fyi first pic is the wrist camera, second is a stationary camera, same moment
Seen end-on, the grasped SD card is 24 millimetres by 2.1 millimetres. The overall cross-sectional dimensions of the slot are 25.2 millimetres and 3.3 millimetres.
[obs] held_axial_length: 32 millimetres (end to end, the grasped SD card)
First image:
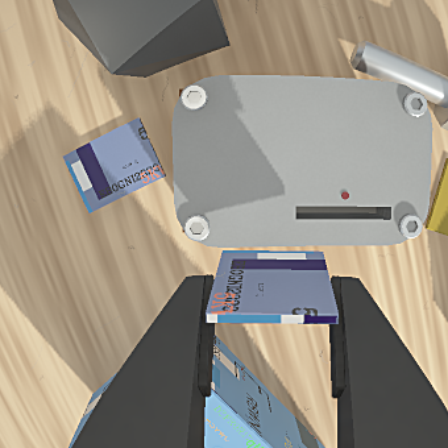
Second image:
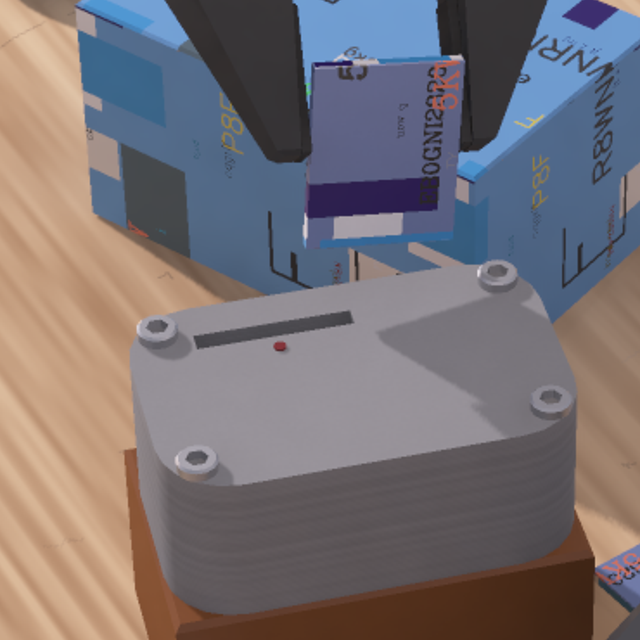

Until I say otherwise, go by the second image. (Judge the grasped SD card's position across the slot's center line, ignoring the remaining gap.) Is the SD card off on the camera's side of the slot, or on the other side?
the other side
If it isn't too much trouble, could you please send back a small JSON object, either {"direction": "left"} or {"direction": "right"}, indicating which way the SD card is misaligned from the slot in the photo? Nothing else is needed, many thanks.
{"direction": "right"}
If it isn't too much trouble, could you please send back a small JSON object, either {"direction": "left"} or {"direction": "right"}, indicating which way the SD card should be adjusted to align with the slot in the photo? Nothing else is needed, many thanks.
{"direction": "left"}
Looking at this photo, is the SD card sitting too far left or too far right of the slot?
It's sitting too far right.
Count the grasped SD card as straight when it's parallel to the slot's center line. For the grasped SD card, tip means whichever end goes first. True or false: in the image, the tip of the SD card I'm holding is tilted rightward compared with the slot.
False
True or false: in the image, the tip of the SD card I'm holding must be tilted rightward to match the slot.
True
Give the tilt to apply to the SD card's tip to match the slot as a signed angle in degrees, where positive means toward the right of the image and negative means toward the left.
+4°
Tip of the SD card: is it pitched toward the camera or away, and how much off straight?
Toward, 10°
